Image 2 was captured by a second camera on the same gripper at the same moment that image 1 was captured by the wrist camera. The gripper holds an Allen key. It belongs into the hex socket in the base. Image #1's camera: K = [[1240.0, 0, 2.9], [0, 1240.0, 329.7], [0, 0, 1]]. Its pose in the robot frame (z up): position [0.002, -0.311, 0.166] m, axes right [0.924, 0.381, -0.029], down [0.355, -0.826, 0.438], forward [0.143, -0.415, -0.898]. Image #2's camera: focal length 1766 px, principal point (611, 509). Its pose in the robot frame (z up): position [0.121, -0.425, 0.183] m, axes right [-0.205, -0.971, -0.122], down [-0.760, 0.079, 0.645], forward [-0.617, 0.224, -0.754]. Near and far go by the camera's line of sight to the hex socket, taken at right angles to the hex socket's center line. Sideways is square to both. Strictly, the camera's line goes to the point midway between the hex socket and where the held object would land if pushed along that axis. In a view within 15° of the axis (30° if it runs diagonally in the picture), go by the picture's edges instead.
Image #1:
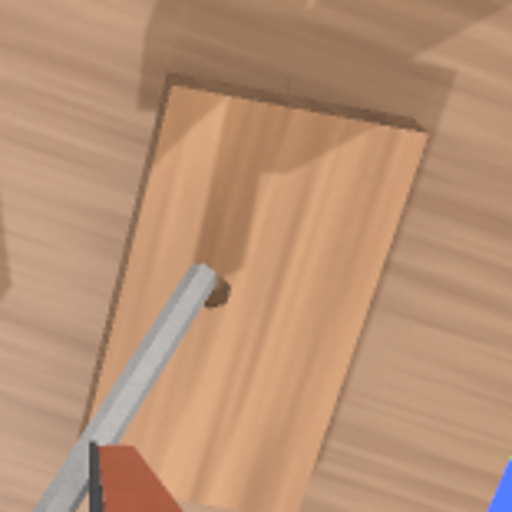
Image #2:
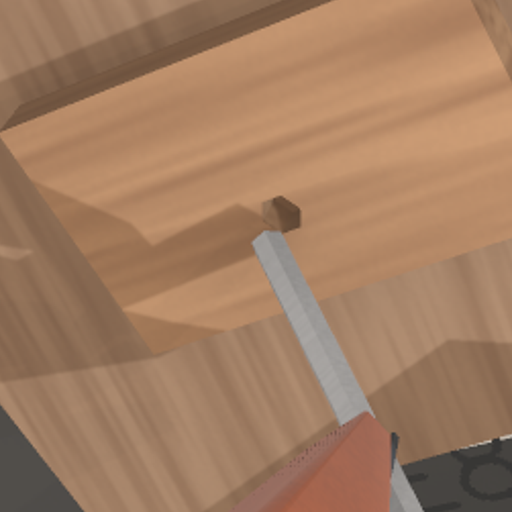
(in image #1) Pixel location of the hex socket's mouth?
(212, 292)

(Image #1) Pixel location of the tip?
(203, 273)

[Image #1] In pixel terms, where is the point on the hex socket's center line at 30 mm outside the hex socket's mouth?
(253, 427)

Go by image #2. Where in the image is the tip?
(267, 241)

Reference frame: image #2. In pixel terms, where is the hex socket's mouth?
(281, 214)

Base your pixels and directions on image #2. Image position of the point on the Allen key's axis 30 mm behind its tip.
(374, 455)

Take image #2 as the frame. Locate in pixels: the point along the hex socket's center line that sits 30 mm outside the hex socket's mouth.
(189, 396)

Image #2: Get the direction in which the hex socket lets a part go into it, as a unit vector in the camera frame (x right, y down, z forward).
[0.12, -0.65, 0.75]

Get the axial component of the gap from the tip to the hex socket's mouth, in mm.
1 mm

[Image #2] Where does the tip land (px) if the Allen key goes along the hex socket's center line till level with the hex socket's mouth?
(270, 236)

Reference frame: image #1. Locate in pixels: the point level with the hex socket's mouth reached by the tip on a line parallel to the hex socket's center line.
(202, 270)

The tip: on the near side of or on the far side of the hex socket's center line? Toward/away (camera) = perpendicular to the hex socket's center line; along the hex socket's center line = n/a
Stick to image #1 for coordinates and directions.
near side

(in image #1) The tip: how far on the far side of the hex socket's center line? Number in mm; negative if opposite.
-3

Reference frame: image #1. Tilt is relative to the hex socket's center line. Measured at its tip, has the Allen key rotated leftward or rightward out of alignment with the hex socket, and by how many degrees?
Rightward, 33°

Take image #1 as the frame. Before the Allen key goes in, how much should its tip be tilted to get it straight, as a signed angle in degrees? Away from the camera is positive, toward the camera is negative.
+11°

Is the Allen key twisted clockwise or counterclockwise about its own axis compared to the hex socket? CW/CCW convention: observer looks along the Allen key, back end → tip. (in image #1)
counterclockwise

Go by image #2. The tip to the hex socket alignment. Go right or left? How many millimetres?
0 mm
